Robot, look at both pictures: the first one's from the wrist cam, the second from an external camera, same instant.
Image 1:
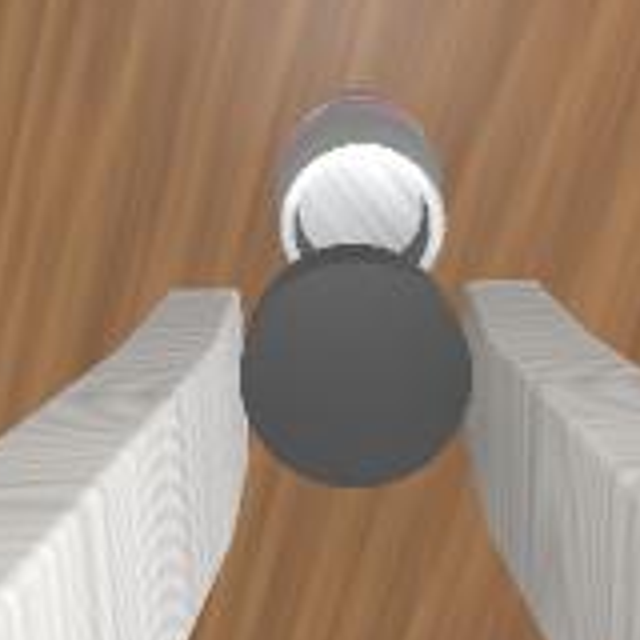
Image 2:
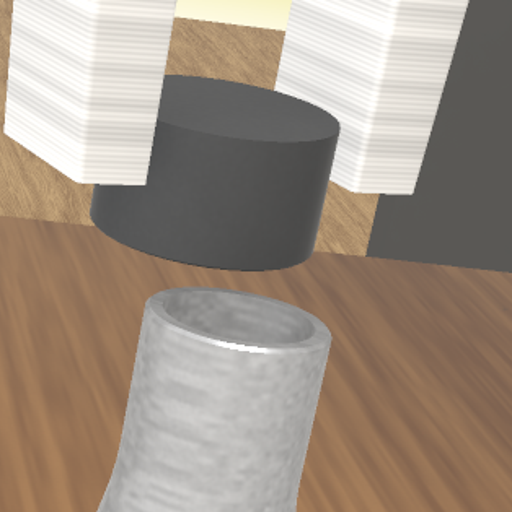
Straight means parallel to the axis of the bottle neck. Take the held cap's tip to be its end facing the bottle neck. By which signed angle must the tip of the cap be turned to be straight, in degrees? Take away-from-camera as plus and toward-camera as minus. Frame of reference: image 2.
-2°
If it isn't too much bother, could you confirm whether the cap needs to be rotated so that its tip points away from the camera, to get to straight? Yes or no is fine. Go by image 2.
No
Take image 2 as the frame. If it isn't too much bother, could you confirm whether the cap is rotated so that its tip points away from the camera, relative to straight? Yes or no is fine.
Yes
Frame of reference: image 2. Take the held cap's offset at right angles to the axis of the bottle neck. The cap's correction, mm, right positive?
6 mm
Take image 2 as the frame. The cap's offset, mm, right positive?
-6 mm
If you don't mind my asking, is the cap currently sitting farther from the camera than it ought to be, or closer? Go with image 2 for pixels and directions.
farther
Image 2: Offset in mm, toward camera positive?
-14 mm
